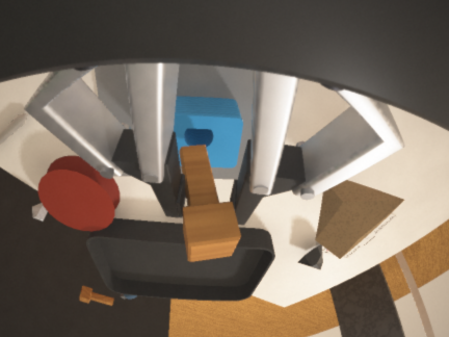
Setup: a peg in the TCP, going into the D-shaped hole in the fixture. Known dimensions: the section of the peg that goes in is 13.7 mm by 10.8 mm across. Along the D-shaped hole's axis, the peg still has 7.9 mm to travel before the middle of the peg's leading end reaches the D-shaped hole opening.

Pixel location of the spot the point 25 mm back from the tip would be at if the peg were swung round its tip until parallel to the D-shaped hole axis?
(190, 183)

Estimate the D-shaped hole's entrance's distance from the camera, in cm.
12.7 cm

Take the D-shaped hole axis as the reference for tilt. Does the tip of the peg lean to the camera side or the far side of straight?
It leans to the camera side, by 13°.

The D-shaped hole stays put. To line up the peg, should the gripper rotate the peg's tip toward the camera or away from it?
Rotate the tip 13° away from the camera.

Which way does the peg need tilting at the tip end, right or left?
Right

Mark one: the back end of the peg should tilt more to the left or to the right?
left

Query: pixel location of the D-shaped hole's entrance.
(198, 136)

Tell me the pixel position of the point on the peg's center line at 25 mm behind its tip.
(201, 192)

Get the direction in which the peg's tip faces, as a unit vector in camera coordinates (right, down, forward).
[-0.18, -0.85, 0.50]

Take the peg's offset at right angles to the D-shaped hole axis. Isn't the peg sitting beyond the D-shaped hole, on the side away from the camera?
Yes

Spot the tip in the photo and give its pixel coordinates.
(192, 151)

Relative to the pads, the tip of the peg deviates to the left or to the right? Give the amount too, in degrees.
16 degrees left

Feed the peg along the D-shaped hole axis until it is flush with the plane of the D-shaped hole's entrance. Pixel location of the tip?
(193, 143)
